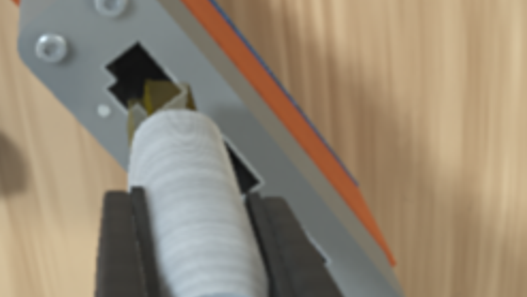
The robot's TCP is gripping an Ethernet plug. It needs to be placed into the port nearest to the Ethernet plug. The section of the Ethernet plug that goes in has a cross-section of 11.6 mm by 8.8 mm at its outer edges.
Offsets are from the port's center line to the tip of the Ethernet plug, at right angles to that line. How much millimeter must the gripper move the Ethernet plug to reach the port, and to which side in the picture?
1.7 mm to the left
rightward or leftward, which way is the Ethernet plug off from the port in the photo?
rightward
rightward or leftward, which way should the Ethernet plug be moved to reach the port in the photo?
leftward
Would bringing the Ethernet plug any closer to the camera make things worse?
No
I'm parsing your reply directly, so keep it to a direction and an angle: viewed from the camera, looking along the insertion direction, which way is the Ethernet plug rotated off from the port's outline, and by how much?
clockwise 44°
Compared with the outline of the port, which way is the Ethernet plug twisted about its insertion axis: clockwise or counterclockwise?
It's twisted clockwise.
